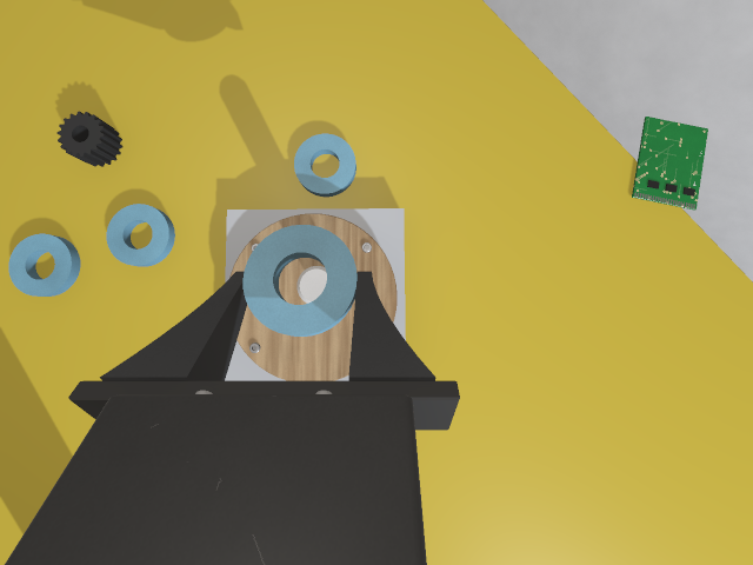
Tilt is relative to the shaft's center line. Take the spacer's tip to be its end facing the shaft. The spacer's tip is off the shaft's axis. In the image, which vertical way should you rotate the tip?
Up
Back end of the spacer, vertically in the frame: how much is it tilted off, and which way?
8°, up
